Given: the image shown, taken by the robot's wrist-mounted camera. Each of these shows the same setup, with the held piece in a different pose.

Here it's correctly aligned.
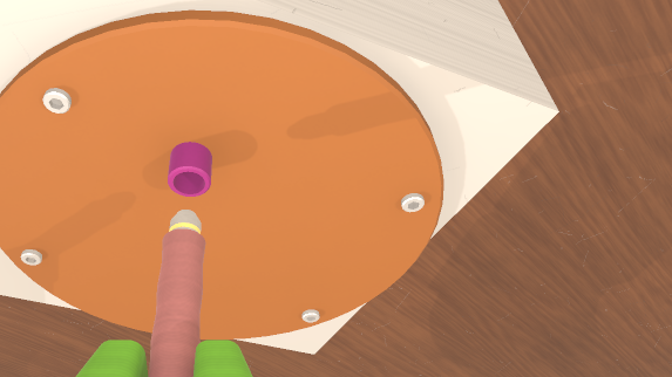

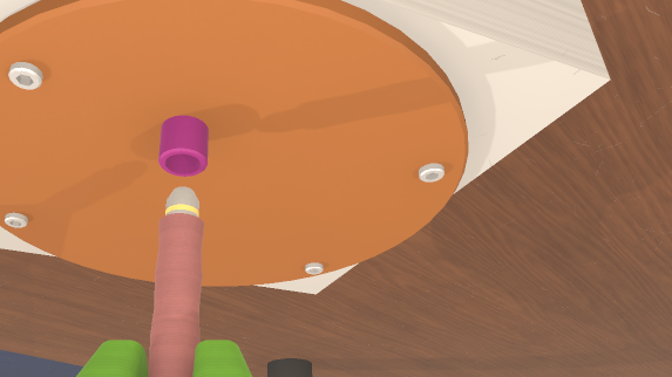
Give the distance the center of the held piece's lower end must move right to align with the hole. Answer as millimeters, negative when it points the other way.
0

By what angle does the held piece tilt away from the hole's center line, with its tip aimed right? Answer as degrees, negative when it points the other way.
0.1

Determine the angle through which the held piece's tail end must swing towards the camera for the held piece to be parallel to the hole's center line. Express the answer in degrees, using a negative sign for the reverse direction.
0.2

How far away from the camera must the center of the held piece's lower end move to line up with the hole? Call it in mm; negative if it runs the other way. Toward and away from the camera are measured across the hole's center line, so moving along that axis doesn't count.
-4

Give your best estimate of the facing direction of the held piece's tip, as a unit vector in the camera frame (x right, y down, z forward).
[0.00, -0.89, 0.45]

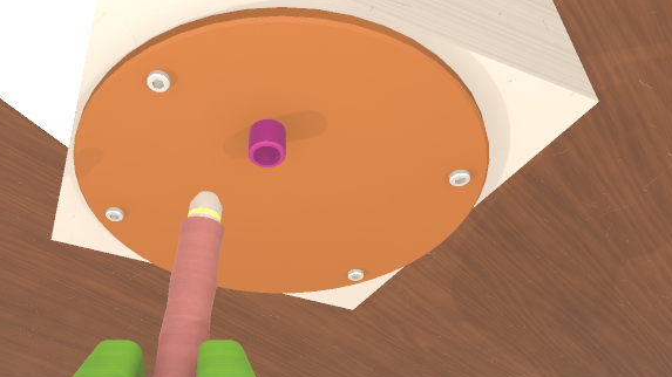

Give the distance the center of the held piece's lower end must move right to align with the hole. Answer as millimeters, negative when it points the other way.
12

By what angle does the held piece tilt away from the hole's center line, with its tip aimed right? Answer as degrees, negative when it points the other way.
3.4

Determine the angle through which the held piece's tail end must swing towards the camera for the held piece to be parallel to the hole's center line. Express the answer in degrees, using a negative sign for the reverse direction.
6.4

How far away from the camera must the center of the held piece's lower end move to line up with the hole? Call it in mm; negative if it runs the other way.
17

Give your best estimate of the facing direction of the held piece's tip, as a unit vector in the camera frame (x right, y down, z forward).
[0.11, -0.87, 0.48]

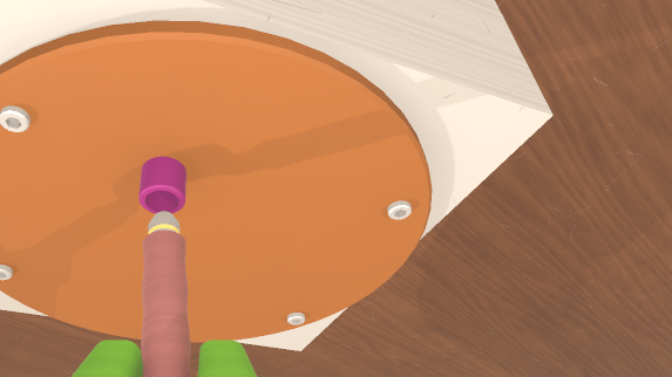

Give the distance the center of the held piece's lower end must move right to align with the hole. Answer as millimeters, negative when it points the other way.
-1

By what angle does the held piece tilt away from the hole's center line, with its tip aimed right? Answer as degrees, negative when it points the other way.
-3.3

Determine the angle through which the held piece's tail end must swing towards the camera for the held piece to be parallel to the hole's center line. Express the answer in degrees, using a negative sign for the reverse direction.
-4.7

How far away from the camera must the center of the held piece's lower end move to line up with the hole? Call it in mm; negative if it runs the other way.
-3

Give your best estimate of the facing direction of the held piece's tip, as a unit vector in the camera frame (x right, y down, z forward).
[-0.10, -0.76, 0.64]

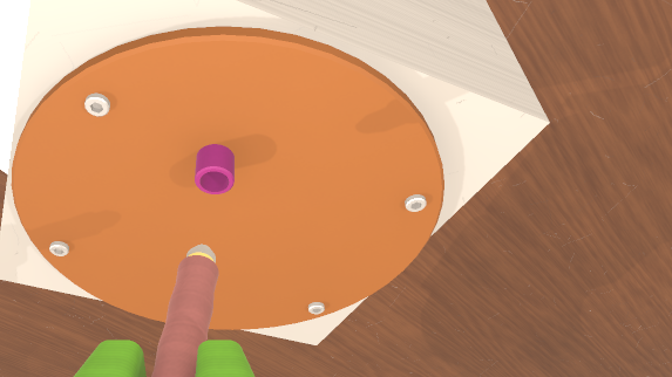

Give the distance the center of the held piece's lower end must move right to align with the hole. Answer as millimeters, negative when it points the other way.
2

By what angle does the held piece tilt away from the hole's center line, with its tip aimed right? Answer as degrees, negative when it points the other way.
4.8

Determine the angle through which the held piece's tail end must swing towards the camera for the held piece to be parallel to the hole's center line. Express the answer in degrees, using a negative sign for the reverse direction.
-16.1

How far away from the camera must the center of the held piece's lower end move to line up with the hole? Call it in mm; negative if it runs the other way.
-2

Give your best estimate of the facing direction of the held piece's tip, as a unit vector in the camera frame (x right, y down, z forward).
[0.06, -0.56, 0.83]

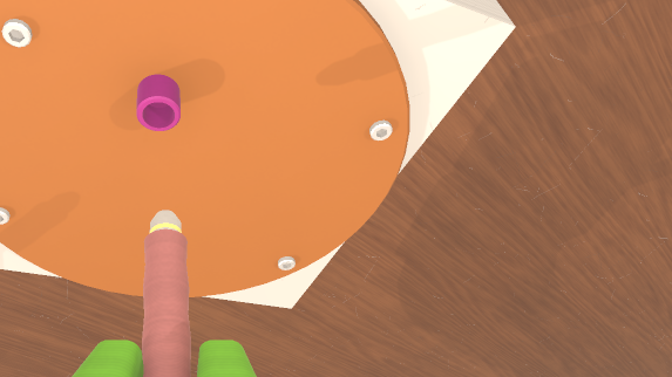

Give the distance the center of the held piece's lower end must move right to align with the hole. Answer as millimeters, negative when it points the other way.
-1

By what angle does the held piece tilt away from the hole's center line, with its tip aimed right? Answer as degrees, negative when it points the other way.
0.0

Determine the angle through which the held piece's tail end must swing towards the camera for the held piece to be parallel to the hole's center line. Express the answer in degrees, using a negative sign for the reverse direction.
0.0

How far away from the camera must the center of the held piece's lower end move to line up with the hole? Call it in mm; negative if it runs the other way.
-10

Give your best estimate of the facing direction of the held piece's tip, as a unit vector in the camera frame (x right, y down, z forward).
[-0.09, -0.77, 0.63]

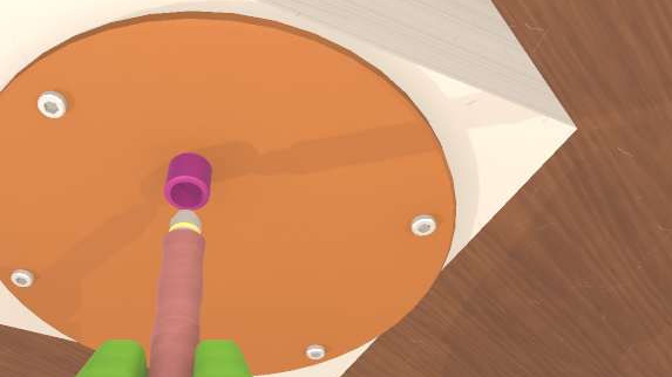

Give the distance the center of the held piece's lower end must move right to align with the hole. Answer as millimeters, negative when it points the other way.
-1

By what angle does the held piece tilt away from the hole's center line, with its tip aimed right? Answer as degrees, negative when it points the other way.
-2.7

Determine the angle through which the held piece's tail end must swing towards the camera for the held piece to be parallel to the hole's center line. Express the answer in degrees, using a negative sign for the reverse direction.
5.5

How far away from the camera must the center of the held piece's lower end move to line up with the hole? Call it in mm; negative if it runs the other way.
-3

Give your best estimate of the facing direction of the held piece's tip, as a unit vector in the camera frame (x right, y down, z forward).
[0.00, -0.77, 0.64]

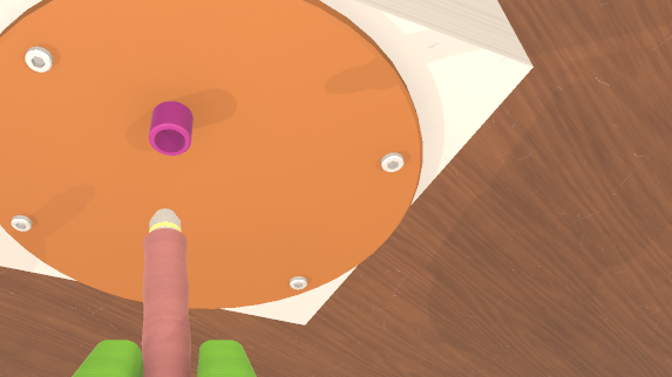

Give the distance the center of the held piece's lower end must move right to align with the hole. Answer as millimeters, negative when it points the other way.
-1

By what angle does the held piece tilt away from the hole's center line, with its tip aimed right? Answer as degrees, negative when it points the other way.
-5.4

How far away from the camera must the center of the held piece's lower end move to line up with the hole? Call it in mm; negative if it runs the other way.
-3

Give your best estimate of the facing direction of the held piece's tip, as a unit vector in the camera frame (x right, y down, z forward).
[-0.09, -0.78, 0.62]
